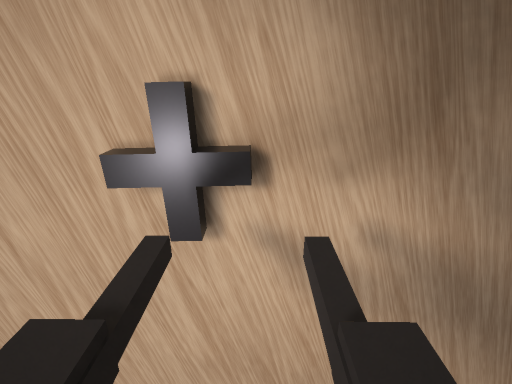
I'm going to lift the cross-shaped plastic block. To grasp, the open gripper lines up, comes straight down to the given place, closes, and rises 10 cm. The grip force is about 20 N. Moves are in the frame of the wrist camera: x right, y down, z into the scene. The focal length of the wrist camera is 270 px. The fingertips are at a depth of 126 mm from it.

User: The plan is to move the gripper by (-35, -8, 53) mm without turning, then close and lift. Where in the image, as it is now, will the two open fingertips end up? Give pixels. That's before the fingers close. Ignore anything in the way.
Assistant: (142, 218) and (236, 218)

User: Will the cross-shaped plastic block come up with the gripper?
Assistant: Yes

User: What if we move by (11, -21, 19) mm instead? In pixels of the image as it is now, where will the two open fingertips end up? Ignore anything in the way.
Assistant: (202, 200) and (317, 200)

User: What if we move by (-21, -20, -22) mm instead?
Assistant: (101, 205) and (260, 206)

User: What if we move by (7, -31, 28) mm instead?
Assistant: (199, 181) and (307, 181)

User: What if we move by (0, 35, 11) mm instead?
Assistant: (178, 309) and (299, 310)

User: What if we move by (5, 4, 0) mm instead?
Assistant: (181, 252) and (313, 253)

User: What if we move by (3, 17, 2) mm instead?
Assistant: (179, 279) and (309, 280)

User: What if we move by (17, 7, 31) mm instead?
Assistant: (217, 246) and (323, 247)
